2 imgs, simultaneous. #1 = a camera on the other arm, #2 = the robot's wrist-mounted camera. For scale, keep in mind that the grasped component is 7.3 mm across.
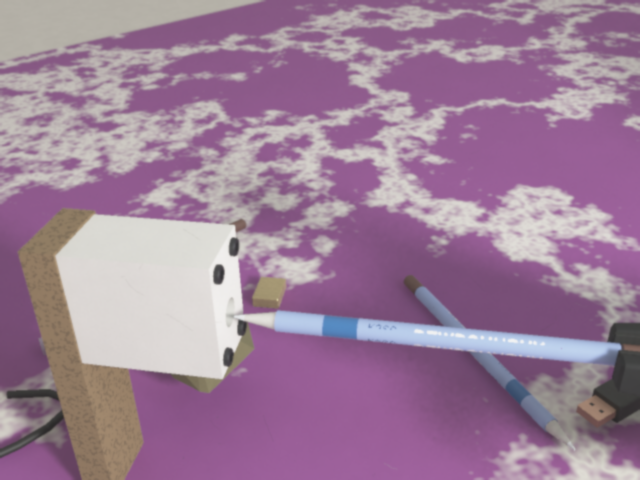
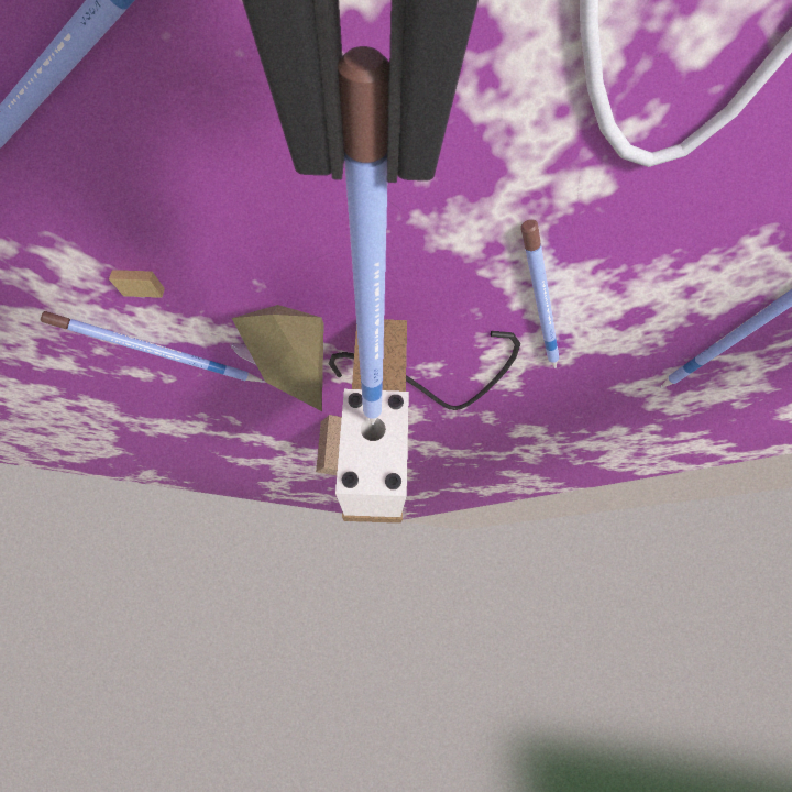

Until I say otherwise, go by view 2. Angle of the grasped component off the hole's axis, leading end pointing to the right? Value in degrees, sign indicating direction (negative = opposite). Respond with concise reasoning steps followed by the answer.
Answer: Leading end at [372, 423]
50 mm back along its center line: [371, 370]
If it were straight, that would be at [371, 370]
The difference has a component of 0.2 px to the right
At about 3.1 px/mm, that's 0.2 / 3.1 = 0.1 mm
Its back end leans asin(0.1 / 50) = 0° that way
So: 0
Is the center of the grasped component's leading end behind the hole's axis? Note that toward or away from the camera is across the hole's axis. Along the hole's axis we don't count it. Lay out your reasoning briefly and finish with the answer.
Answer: View 2: leading end at [372, 423], hole at [373, 429]
View 1: leading end at [234, 316], hole at [230, 312]
Let g be the gap along the axis, d the offset away from view 2's camera, and s the offset to the right in view 2
s ≈ -0.1 mm
In view 2 it looks 2.3 mm out along the axis: 0.34 g + 0.94 d = 2.3
In view 1 it looks 1.7 mm out along the axis: 0.96 g + 0.19 d - 0.21 s = 1.7
Solving: g = 1.4 mm, d = 2.0 mm
So: Yes
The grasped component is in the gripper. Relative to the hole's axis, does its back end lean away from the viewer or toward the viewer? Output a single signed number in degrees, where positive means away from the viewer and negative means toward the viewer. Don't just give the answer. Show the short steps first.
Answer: Leading end at [372, 423]
50 mm back along its center line: [371, 370]
If it were straight, that would be at [371, 370]
The difference has a component of 0.0 px toward the viewer
At about 2.76 px/mm, that's 0.0 / 2.76 = 0.0 mm
Its back end leans asin(0.0 / 50) = 0° that way
So: 0
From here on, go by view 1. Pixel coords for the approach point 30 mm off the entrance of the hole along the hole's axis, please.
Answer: [313, 320]
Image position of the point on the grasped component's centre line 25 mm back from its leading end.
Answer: [303, 323]
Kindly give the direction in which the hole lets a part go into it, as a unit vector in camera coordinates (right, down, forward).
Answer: [-0.98, -0.08, 0.17]
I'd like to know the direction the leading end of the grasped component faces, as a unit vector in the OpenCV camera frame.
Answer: [-0.98, -0.08, 0.17]
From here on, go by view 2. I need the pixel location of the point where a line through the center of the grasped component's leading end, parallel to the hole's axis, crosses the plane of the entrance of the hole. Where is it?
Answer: [372, 424]
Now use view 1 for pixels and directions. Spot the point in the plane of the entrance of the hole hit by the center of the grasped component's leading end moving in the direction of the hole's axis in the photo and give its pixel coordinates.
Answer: [230, 316]
